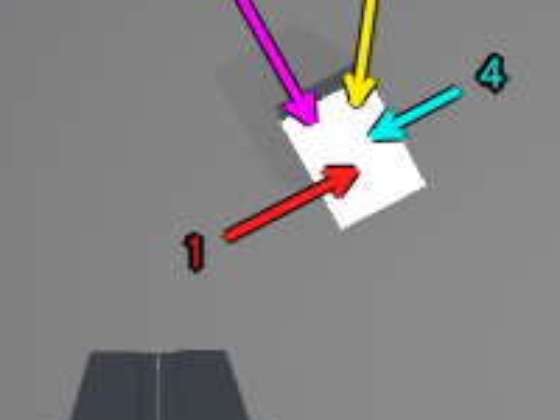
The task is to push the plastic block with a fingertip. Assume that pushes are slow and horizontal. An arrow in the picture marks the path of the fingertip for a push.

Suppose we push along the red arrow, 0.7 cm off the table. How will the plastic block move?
It slides, and turns counterclockwise by about 50° (seen from above).
